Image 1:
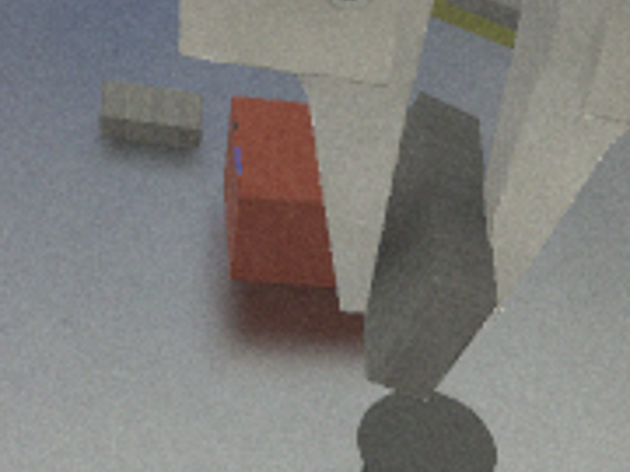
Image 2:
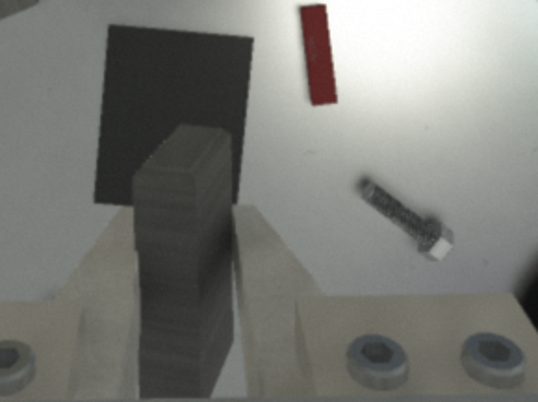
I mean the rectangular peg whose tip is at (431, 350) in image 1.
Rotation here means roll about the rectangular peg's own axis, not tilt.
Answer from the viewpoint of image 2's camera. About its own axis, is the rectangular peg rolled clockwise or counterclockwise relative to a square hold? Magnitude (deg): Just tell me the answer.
Clockwise, 17.9°
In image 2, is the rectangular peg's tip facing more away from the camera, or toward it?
Toward
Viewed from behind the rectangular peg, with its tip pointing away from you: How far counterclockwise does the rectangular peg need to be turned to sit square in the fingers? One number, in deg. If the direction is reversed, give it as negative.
-17.9
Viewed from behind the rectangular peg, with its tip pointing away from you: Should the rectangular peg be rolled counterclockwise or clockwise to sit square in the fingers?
Clockwise
